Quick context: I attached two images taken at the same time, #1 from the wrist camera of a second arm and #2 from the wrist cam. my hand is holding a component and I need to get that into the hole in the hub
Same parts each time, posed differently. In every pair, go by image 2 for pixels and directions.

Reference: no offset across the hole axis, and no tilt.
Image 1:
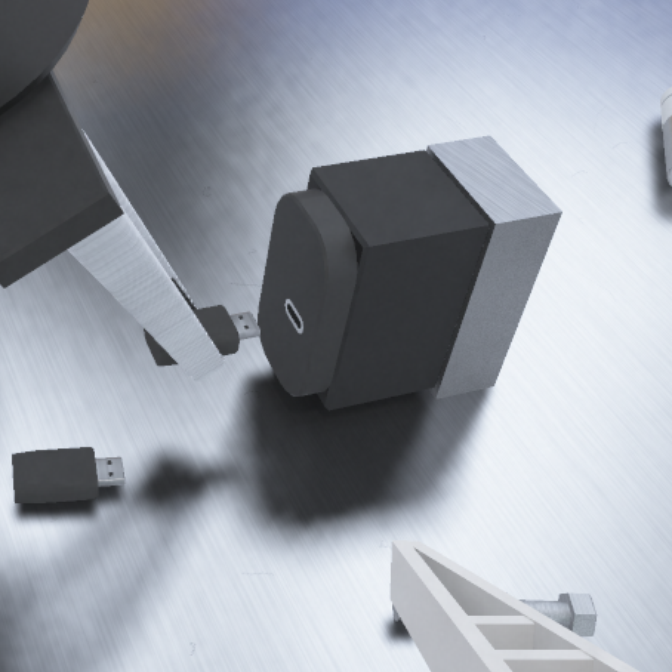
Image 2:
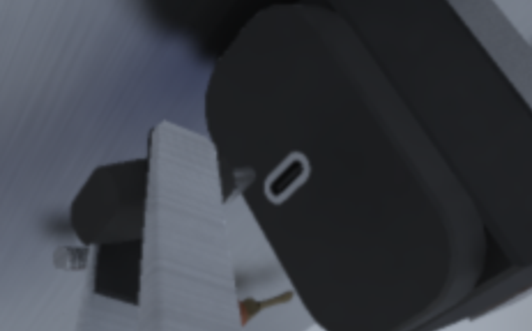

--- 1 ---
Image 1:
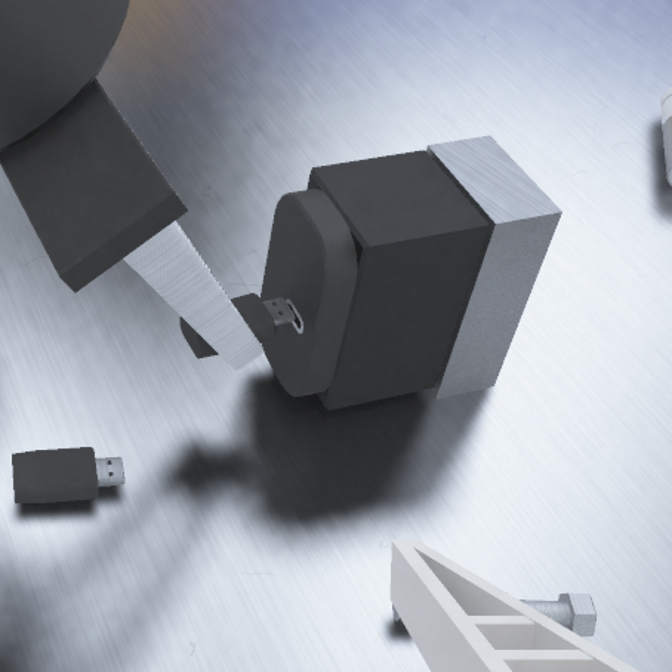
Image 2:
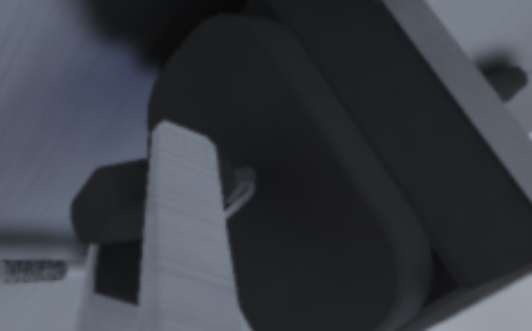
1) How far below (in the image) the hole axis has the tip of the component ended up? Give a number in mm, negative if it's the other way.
-1.2
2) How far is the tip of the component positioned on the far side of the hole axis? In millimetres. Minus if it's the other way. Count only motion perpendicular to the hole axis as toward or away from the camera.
-2.5
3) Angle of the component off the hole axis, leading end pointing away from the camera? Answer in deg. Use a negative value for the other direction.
-4
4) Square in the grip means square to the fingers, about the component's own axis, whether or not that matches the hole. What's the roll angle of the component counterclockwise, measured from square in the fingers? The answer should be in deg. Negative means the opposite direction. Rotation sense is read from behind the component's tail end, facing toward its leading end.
-1
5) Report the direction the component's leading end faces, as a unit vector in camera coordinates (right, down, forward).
[0.79, -0.14, 0.59]

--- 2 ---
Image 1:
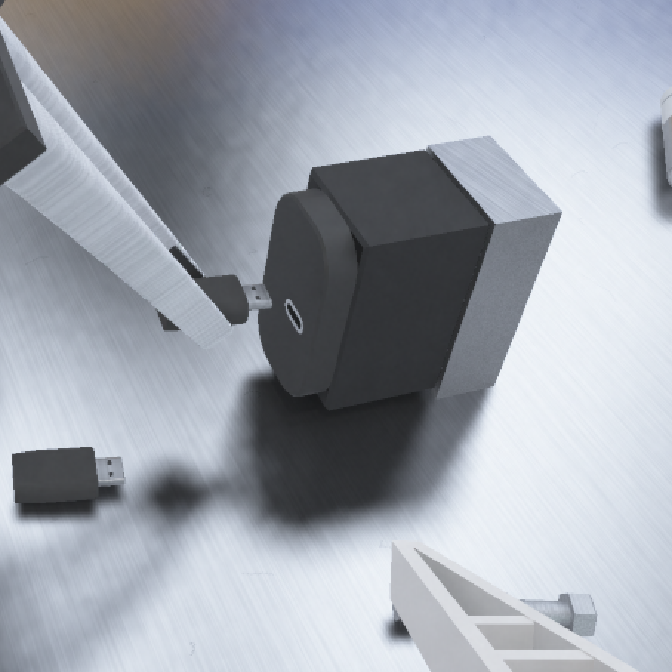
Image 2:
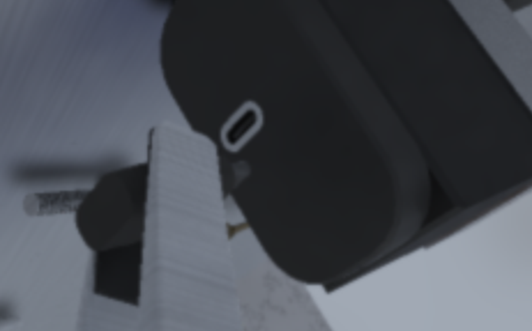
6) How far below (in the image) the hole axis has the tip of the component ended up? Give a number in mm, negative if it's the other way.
7.9
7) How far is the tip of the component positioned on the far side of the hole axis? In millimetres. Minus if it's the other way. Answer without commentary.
-3.7
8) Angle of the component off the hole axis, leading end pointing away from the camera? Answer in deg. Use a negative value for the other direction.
5
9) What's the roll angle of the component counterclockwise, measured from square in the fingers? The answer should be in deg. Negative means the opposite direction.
-2
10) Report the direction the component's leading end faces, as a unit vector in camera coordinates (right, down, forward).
[0.72, -0.21, 0.66]

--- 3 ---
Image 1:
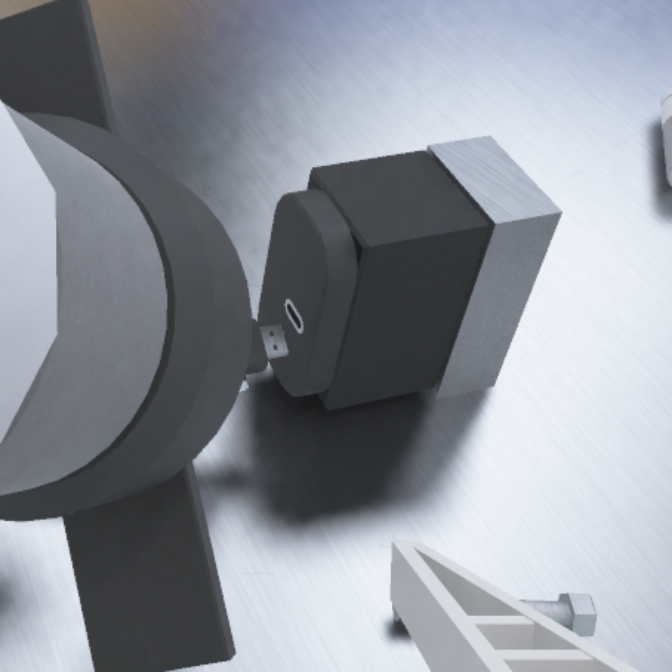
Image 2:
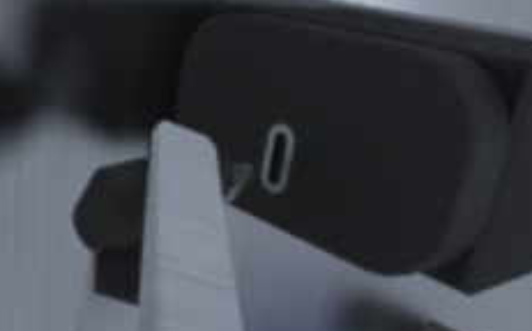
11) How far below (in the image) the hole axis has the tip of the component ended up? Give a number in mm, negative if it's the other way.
2.8
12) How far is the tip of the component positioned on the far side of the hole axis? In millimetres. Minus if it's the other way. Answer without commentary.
4.7
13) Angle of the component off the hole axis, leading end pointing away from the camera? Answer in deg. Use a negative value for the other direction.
2
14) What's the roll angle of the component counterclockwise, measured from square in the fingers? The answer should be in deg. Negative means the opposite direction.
6
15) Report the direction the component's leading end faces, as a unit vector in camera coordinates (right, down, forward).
[0.77, -0.17, 0.61]
